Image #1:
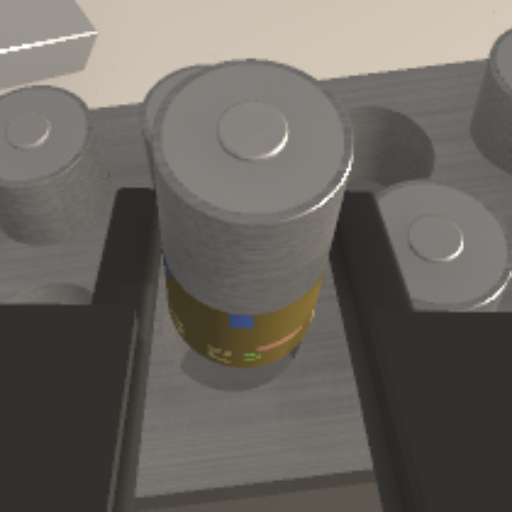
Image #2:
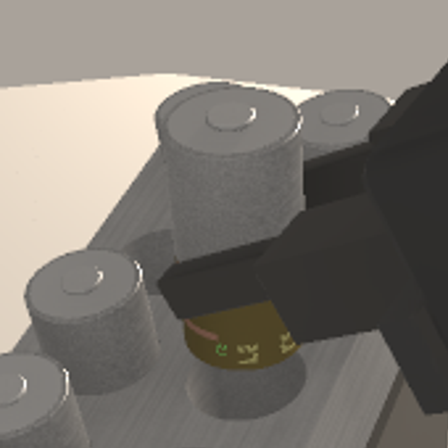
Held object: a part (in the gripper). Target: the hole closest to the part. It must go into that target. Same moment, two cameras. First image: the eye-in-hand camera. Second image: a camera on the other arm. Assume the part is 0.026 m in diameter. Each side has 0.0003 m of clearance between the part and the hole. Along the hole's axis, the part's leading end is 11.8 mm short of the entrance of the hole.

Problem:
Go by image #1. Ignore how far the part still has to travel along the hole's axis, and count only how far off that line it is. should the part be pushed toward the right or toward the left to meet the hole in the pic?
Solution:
toward the left
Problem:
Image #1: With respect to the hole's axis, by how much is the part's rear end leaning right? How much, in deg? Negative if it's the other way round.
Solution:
3
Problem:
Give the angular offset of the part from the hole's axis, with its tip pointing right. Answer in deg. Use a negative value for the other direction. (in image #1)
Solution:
-3
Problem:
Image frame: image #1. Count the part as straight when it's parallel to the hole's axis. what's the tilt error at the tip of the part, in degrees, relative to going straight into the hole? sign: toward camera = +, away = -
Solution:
-4°
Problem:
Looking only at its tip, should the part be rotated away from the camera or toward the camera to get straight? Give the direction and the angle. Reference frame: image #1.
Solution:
Toward the camera, 4°
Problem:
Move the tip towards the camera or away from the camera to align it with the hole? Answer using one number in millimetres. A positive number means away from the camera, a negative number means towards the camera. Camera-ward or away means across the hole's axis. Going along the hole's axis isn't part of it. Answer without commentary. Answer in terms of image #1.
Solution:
0.8
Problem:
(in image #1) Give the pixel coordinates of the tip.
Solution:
(240, 295)
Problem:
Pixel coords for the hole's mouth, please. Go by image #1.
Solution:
(232, 322)
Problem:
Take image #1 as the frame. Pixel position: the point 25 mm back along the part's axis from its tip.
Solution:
(245, 227)
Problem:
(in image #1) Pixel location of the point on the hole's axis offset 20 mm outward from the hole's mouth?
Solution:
(227, 269)
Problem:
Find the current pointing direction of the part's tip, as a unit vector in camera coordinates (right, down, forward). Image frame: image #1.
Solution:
[0.03, 0.61, 0.79]
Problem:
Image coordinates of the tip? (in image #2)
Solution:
(245, 332)
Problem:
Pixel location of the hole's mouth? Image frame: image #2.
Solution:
(246, 378)
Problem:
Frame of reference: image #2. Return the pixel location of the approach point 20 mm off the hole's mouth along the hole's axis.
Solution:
(232, 306)
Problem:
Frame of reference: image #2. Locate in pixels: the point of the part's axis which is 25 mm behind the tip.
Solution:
(238, 233)
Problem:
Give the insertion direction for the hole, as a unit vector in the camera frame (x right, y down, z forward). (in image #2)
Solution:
[0.17, 0.69, 0.70]
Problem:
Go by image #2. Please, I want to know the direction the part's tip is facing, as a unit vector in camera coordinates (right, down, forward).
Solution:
[0.09, 0.72, 0.69]
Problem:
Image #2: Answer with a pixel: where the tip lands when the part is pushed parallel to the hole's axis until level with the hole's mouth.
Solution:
(253, 372)
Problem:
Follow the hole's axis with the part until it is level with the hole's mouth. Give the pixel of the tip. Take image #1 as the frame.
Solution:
(242, 325)
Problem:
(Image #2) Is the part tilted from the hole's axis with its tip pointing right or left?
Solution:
Left
